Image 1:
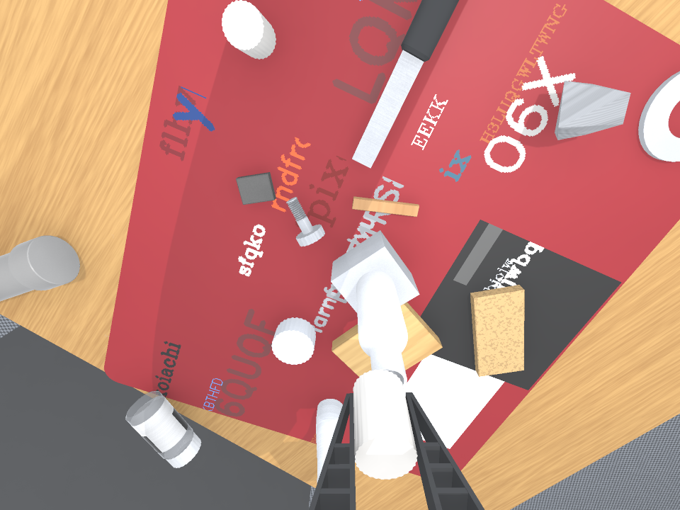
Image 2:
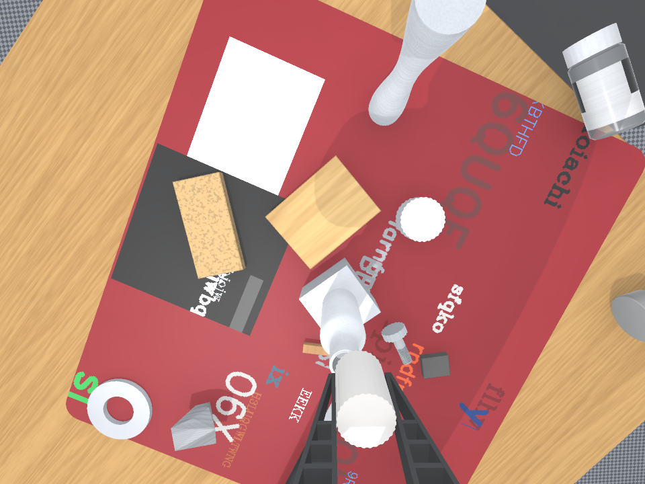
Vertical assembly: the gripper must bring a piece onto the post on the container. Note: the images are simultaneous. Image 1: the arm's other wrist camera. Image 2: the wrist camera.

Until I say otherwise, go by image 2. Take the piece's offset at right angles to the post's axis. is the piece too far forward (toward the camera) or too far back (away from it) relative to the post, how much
too far back, 1.2 mm

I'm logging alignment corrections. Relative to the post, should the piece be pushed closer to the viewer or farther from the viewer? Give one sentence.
It should be pushed closer to the viewer.

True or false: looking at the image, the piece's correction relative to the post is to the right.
False

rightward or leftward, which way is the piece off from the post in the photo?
rightward

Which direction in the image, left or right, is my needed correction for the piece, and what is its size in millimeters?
Left, 5.2 mm
